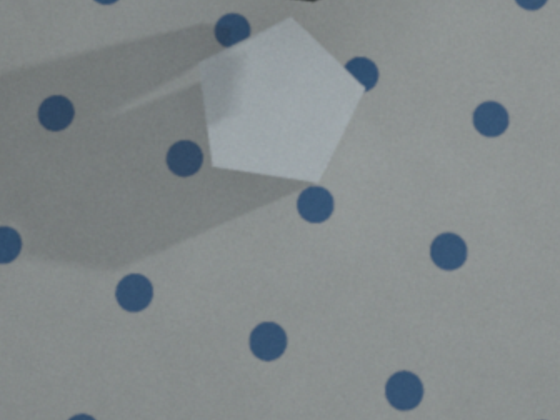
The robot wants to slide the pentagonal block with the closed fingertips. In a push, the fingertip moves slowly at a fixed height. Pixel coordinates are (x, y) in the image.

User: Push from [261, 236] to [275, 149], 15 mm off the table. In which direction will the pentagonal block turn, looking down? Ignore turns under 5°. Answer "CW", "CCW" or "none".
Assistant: none
